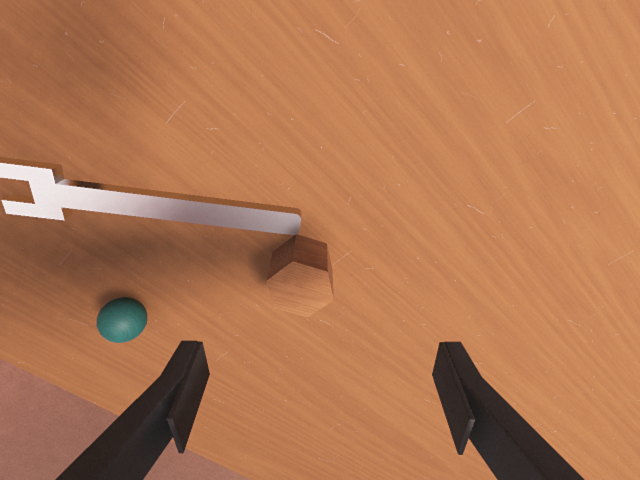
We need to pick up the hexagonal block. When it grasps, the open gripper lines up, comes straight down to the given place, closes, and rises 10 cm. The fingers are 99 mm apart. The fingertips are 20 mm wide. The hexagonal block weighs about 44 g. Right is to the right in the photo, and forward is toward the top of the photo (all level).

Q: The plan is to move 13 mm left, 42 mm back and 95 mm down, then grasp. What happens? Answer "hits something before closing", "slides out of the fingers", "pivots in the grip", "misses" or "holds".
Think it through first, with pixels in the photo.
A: Open fingertips: (234, 294) and (371, 295)
Their height above the table: 47 mm
Way in: clear.
Between the pads: nothing. They close 7 mm short of it.
Answer: misses
